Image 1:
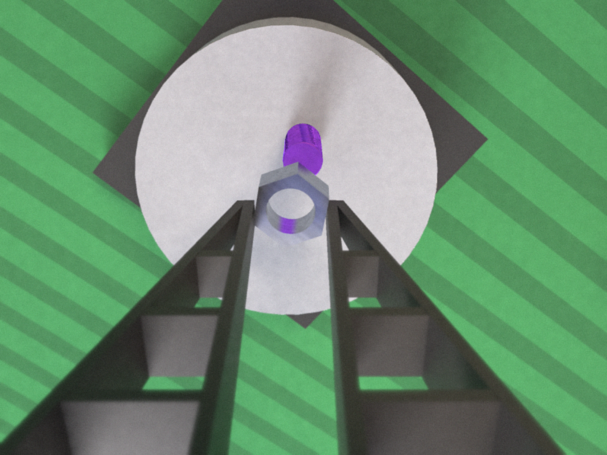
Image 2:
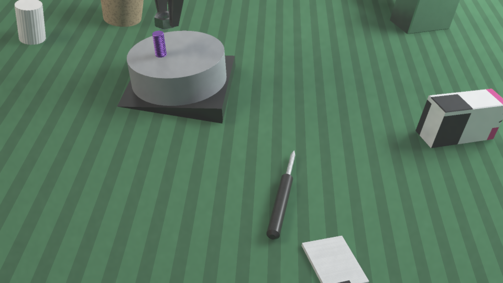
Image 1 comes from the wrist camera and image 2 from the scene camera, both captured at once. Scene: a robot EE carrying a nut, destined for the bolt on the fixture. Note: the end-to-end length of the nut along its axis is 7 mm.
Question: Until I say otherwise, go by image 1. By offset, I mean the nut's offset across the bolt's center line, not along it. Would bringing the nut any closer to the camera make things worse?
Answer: No
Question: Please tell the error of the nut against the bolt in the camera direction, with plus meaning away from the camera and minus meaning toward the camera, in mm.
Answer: +5.7 mm
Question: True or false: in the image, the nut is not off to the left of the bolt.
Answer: False
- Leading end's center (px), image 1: (292, 197)
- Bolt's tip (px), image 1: (302, 161)
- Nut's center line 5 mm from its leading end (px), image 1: (291, 207)
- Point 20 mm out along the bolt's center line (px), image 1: (302, 194)
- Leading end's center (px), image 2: (165, 25)
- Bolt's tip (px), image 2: (157, 33)
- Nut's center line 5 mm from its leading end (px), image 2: (165, 18)
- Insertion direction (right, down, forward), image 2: [0.04, 0.80, 0.60]
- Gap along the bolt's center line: 5.0 mm
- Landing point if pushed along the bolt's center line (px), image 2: (166, 31)
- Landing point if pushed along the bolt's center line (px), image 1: (292, 189)
